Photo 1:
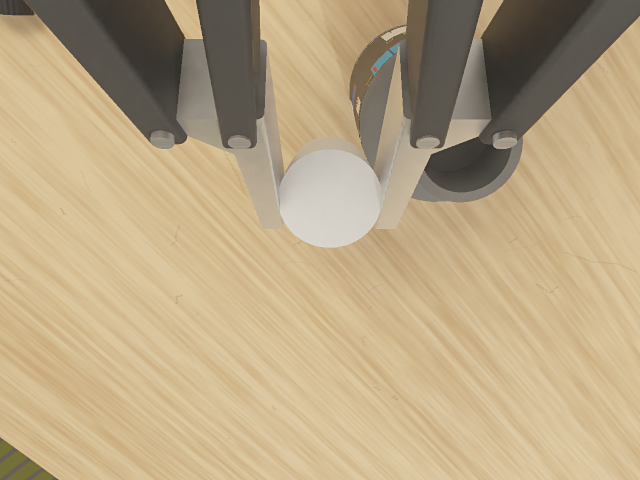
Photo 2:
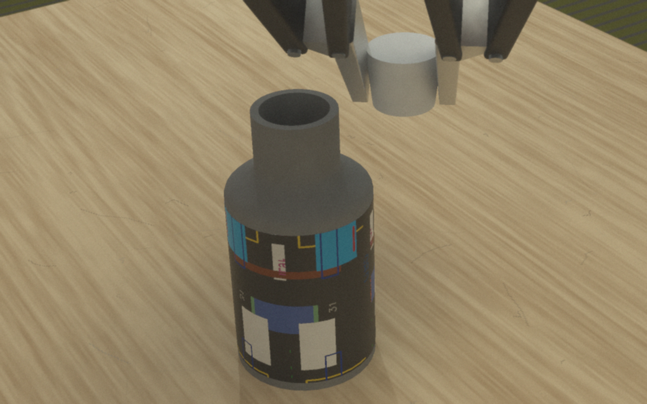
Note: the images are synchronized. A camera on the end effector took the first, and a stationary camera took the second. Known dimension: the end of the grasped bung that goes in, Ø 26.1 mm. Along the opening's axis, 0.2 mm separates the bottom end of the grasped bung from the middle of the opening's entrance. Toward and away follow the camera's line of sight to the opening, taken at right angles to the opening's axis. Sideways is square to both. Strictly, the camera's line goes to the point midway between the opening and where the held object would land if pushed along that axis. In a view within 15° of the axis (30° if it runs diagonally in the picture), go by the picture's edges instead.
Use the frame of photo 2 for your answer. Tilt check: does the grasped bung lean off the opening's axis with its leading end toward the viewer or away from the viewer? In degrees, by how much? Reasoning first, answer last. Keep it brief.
Leading end at x=403, y=102
20 mm back along its center line: x=403, y=53
If it were straight, that would be at x=403, y=53
The difference has a component of 0.0 px toward the viewer
At about 1.15 px/mm, that's 0.0 / 1.15 = 0.0 mm
Its rear end leans asin(0.0 / 20) = 0° that way
Answer: 0°
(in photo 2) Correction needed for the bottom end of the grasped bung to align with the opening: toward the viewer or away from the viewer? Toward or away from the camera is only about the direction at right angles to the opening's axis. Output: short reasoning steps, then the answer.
Photo 2: leading end at x=403, y=102, opening at x=294, y=108
Photo 1: leading end at x=328, y=175, opening at x=465, y=149
Let g be the gap along the axis, d the offset away from photo 2's camera, and s the offset to the right in photo 2
s ≈ 41.2 mm
In photo 2 it looks 0.3 mm out along the axis: 0.89 g + 0.46 d - 0.02 s = 0.3
In photo 1 it looks -34.2 mm across the axis (right is positive): -0.61 d - 0.79 s = -34.2
Solving: g = -0.1 mm, d = 2.7 mm
Answer: Toward
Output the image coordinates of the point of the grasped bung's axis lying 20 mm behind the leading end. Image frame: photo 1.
x=329, y=197
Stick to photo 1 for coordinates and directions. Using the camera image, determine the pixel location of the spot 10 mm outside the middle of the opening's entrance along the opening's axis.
x=474, y=158
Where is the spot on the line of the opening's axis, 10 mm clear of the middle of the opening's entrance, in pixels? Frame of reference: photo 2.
x=292, y=84
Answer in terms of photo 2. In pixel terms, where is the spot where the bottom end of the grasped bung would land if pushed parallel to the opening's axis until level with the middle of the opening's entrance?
x=403, y=102
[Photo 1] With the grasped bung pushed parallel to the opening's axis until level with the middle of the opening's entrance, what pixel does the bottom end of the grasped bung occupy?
x=328, y=175
